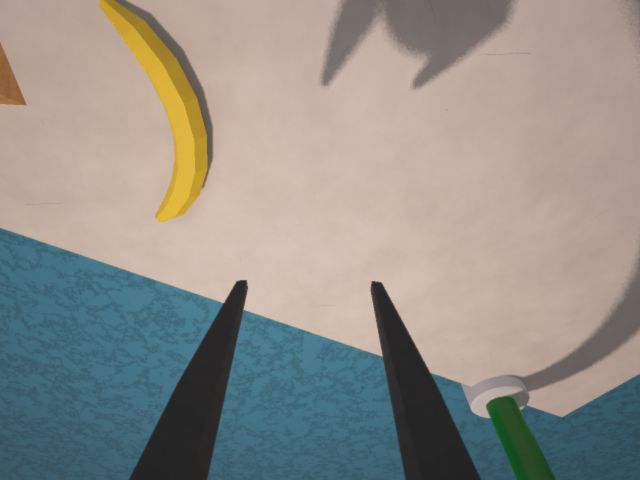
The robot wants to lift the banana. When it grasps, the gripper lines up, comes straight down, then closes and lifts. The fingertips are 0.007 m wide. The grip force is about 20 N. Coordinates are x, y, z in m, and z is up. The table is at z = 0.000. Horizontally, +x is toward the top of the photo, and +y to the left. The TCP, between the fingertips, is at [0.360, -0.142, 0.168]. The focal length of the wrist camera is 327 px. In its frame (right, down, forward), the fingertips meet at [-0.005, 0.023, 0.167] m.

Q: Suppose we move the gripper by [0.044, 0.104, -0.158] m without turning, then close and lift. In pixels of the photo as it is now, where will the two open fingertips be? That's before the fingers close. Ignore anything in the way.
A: [146, 115] and [223, 117]

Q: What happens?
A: It's held firmly, and lifts cleanly.

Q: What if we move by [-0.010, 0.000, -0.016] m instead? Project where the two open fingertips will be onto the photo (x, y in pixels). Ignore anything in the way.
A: [254, 278] and [365, 279]

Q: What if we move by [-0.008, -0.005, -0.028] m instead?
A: [265, 262] and [371, 263]

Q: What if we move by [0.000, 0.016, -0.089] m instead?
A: [246, 201] and [332, 203]

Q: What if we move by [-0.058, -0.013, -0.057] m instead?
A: [287, 290] and [370, 291]

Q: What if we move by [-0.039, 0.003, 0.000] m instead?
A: [251, 334] and [360, 335]

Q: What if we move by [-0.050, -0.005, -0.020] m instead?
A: [270, 321] and [367, 321]

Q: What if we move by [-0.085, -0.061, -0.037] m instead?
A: [351, 334] and [434, 334]

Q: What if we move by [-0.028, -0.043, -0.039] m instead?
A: [327, 274] and [422, 275]
